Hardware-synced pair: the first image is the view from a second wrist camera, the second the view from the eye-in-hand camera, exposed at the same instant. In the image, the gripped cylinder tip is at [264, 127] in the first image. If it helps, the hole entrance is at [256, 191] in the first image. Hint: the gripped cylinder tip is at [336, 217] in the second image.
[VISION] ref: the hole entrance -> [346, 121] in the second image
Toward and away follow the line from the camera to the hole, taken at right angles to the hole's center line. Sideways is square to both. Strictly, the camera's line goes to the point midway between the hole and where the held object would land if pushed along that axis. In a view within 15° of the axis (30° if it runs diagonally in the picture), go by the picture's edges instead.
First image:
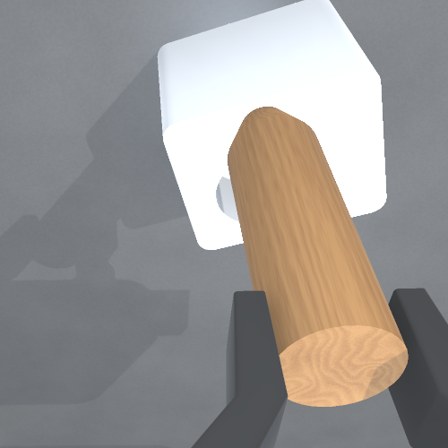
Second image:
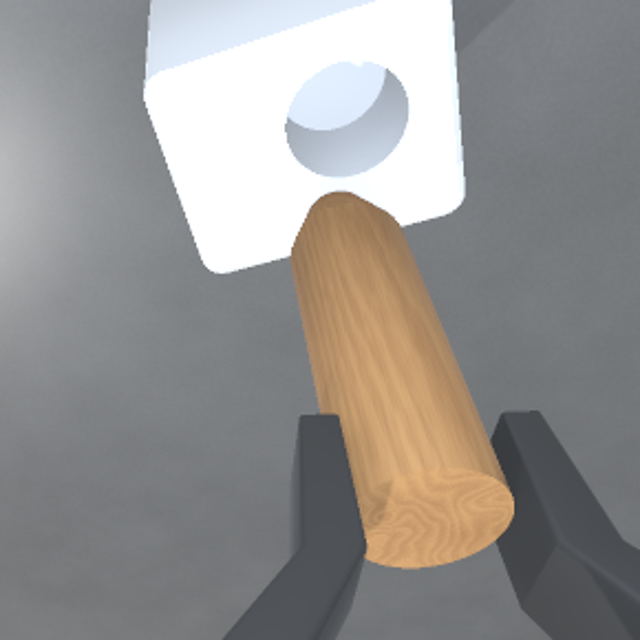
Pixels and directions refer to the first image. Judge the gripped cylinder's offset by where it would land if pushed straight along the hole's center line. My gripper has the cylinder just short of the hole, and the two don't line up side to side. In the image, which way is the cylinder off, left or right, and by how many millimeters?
Right, 5.1 mm

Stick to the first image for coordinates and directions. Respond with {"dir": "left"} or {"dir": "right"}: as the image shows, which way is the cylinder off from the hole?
{"dir": "right"}

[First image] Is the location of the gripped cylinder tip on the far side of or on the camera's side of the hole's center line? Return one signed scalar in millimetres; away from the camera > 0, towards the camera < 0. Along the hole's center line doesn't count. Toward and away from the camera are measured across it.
-16.1

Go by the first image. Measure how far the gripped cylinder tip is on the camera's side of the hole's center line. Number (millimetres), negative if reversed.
16.1

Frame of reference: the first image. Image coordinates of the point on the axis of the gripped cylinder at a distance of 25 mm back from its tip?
[286, 199]

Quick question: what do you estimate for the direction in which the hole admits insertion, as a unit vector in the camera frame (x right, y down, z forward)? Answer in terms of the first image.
[0.00, -0.68, 0.73]

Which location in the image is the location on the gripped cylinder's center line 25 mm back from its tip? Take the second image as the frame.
[363, 308]

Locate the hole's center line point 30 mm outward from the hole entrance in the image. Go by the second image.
[386, 225]

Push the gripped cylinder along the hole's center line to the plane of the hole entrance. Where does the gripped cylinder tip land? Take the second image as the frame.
[336, 216]

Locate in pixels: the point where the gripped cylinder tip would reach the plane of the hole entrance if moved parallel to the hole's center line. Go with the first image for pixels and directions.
[263, 127]
